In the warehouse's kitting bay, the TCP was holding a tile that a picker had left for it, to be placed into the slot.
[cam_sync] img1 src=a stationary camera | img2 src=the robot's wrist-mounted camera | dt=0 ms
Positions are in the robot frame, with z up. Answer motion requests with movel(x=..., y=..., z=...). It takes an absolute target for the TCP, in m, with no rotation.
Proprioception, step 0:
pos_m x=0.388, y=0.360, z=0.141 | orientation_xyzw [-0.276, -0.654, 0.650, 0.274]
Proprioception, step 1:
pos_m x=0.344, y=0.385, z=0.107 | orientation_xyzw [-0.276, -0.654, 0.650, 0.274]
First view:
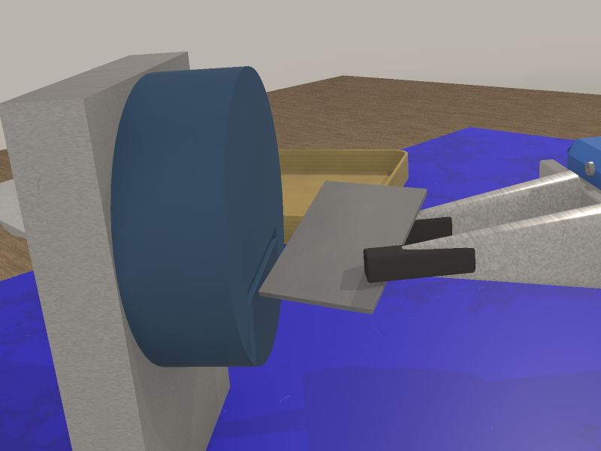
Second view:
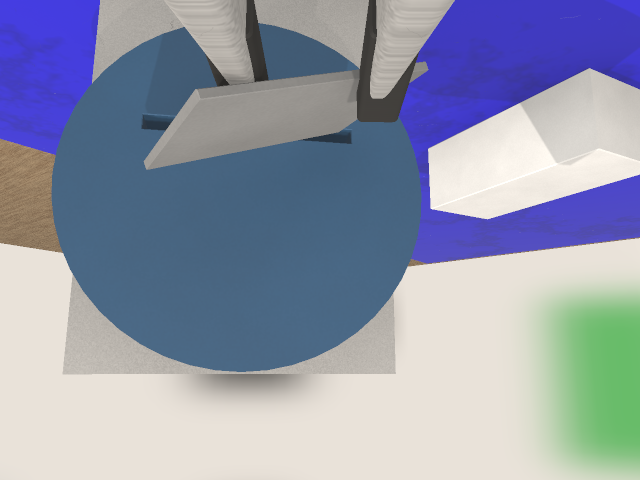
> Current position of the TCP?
x=0.344, y=0.385, z=0.107
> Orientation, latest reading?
[-0.276, -0.654, 0.650, 0.274]
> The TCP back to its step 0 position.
movel(x=0.388, y=0.360, z=0.141)
